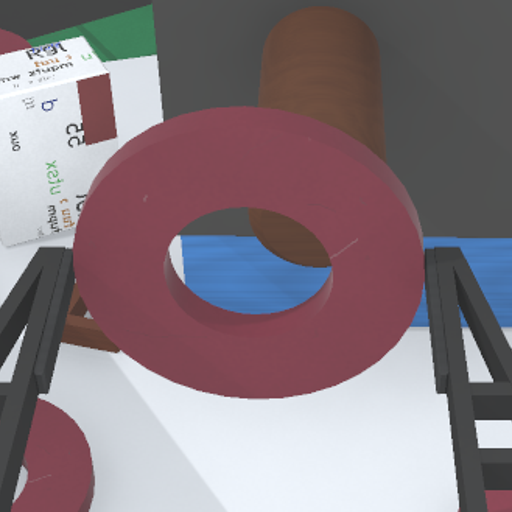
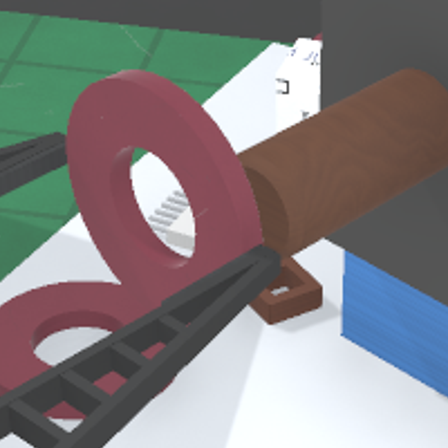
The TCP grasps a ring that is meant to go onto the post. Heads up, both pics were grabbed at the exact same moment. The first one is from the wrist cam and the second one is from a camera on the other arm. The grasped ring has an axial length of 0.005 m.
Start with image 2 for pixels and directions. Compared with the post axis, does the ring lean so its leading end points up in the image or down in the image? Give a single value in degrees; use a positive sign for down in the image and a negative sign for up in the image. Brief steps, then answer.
Leading end at (172, 198)
10 mm back along its center line: (131, 217)
If it were straight, that would be at (132, 218)
The difference has a component of 1.3 px up in the image
At about 5.61 px/mm, that's 1.3 / 5.61 = 0.2 mm
Its tail end leans asin(0.2 / 10) = 1° that way, so its leading end points down in the image
=> 1
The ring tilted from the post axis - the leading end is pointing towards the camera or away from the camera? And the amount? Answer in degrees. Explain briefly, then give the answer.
If it were straight, the ring would be seen about 56° from end-on
It's seen about 56° from end-on
Its tail end leans 56 - 56 = 0°
=> 0 degrees
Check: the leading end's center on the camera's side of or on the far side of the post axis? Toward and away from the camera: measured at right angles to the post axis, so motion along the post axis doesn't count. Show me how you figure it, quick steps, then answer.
Image 2: leading end at (172, 198), post at (255, 210)
Image 1: leading end at (251, 252), post at (318, 221)
Let g be the gap along the axis, d the offset away from image 2's camera, and s the offset downward in image 2
s ≈ -9.1 mm
In image 2 it looks 12.4 mm out along the axis: 0.8 g + 0.6 d + 0.01 s = 12.4
In image 1 it looks -9.5 mm across the axis (right is positive): -0.74 d + 0.67 s = -9.5
Solving: g = 12.2 mm, d = 4.6 mm
=> Far side
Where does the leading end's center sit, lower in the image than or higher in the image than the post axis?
Higher
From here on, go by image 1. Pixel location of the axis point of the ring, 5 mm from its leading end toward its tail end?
(248, 274)
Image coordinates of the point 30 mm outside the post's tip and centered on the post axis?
(316, 359)
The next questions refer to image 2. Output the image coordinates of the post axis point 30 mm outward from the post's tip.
(137, 274)
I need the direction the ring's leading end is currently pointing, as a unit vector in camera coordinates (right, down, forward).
[0.67, -0.47, 0.57]
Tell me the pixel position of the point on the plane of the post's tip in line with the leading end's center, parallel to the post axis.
(219, 173)
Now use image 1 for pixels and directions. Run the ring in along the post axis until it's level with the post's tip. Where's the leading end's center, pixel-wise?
(255, 201)
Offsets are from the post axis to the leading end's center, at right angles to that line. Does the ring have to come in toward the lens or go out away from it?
out
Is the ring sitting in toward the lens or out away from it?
in
